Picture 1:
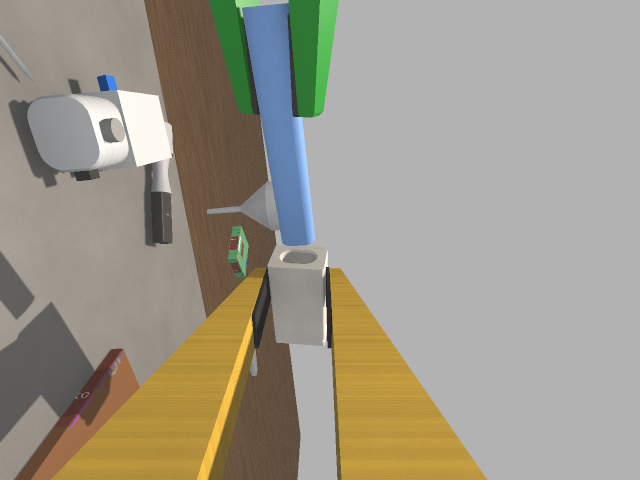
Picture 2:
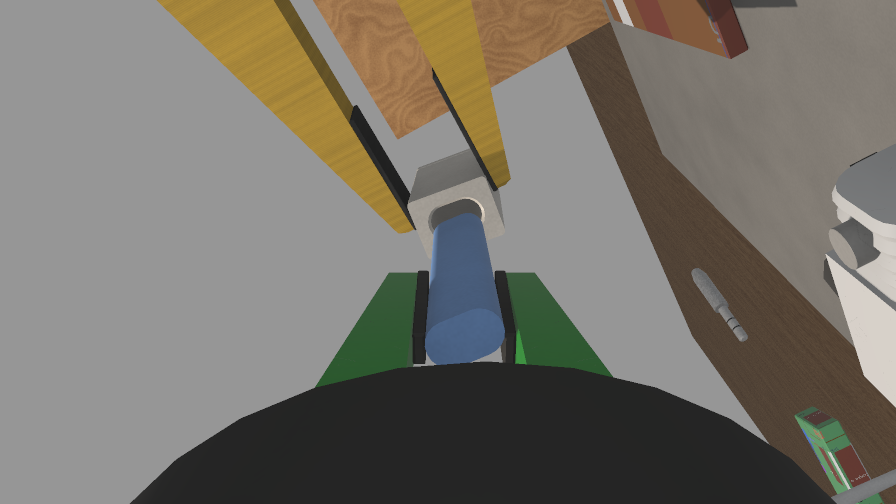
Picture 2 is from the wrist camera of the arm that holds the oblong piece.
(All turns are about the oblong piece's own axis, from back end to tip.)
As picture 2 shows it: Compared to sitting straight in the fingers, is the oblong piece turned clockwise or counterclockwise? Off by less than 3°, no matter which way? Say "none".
counterclockwise

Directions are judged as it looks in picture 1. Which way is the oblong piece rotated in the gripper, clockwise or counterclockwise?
counterclockwise

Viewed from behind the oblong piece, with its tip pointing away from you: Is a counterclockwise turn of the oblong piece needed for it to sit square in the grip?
no
